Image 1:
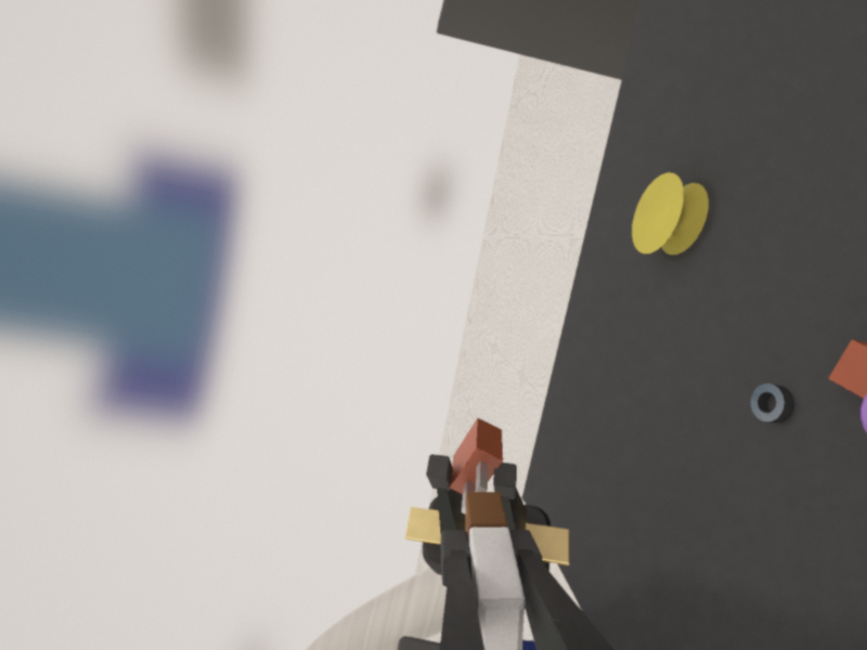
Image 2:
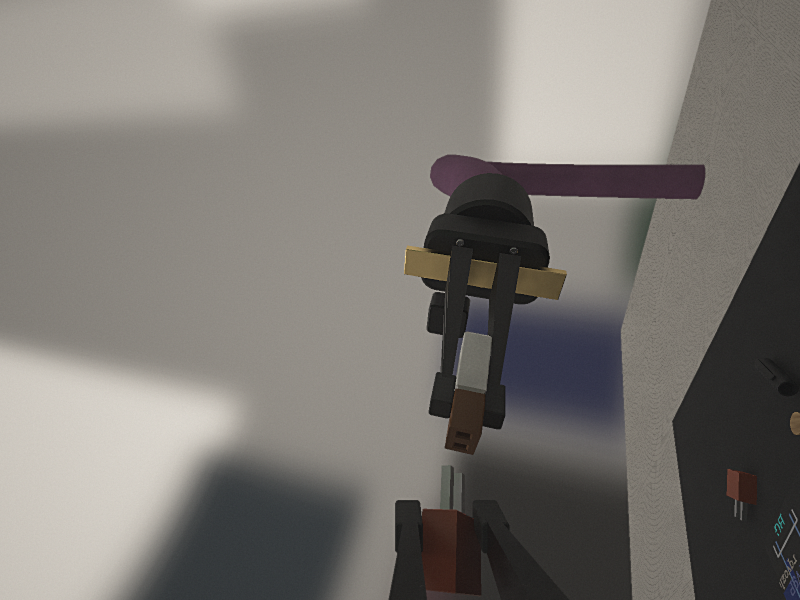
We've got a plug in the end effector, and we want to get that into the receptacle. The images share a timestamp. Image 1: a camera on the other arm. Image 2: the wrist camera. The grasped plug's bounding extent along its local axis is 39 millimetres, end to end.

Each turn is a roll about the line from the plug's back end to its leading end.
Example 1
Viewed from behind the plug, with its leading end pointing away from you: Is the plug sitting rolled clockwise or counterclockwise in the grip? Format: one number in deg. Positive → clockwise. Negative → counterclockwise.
-28
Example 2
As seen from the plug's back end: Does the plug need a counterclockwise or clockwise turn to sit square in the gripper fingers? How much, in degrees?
clockwise, 28°
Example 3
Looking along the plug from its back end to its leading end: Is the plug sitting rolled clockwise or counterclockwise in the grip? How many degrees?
counterclockwise, 28°
